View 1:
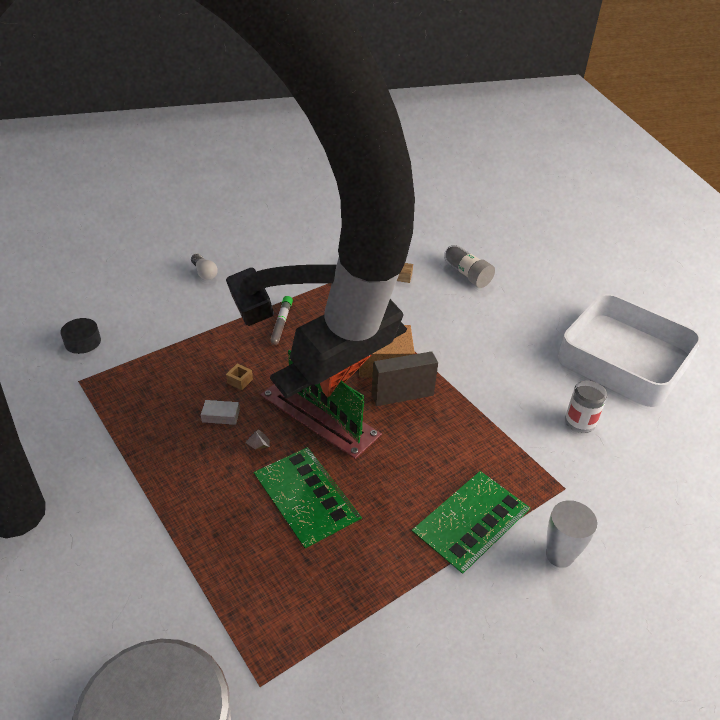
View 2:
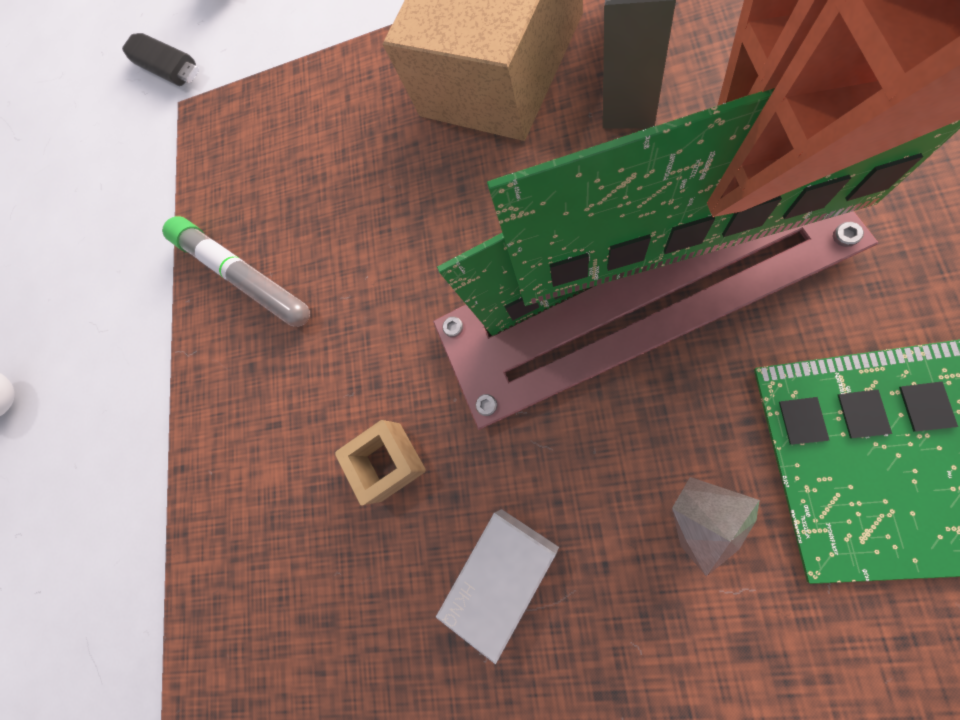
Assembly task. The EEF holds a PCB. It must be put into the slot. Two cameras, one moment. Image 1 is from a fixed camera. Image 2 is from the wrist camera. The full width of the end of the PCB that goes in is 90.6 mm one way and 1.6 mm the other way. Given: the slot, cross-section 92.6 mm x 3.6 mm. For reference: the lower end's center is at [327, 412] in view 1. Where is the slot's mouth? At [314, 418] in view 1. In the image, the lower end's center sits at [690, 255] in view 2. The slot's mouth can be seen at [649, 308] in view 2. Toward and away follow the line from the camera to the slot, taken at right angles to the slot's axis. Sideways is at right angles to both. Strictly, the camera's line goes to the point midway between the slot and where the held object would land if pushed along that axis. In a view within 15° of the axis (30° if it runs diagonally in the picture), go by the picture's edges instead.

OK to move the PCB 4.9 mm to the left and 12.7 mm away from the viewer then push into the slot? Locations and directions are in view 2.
No. That move goes the wrong way. Tilt the PCB's back end 2° toward the viewer, pivoting on its lower end. Twist it 10° anticlockwise, as seen from its back end. Shift the PCB 4.9 mm to the left and 12.7 mm toward the viewer. Then push it straight in.
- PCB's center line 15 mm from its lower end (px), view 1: [328, 401]
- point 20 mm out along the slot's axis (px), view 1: [313, 403]
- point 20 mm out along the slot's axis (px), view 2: [657, 283]
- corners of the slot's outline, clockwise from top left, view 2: [505, 371], [800, 229], [808, 239], [510, 381]
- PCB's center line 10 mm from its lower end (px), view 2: [700, 237]
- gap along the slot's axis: 13.1 mm
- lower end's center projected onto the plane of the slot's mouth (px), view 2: [682, 274]
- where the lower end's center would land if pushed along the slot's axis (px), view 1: [327, 422]

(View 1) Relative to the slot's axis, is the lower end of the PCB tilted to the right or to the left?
left
